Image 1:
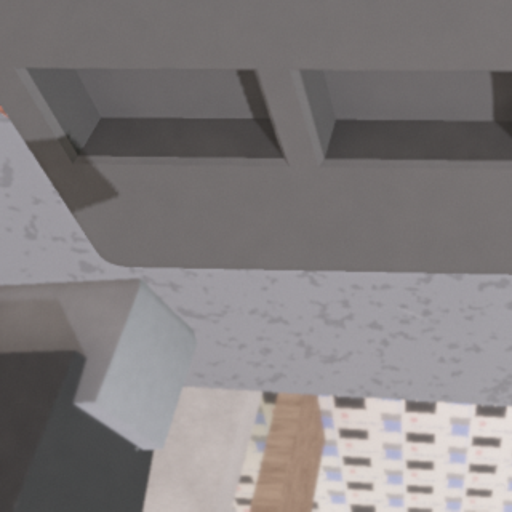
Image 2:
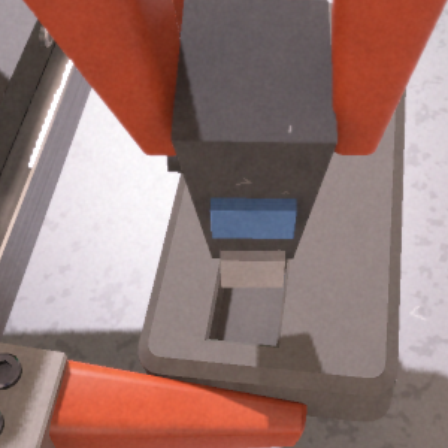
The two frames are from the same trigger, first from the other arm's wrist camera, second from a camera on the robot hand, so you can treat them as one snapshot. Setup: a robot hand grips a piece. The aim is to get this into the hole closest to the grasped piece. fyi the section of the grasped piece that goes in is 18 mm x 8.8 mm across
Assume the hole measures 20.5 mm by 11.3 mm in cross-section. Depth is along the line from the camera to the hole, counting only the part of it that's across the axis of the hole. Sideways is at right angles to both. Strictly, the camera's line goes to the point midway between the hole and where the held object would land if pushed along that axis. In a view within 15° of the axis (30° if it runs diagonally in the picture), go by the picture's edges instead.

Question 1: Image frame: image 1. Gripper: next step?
Tilt the piece's tail end 3° left and 4° to the near side, pivoting on its tip. Turn it 8° clockwise, as seen from its tail end. Shift the piece 2.2 mm to the near side. Then guide it straight in.
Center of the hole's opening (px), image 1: [158, 119]
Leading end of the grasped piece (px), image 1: [65, 310]
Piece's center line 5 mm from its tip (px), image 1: [37, 373]
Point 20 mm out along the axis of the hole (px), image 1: [60, 308]
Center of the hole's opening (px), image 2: [251, 284]
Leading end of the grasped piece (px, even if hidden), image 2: [252, 235]
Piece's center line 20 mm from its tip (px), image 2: [254, 159]
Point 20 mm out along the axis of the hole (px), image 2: [240, 225]
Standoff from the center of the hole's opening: 19.0 mm
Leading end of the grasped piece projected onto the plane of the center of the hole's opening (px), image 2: [261, 290]
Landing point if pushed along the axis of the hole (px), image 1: [155, 134]
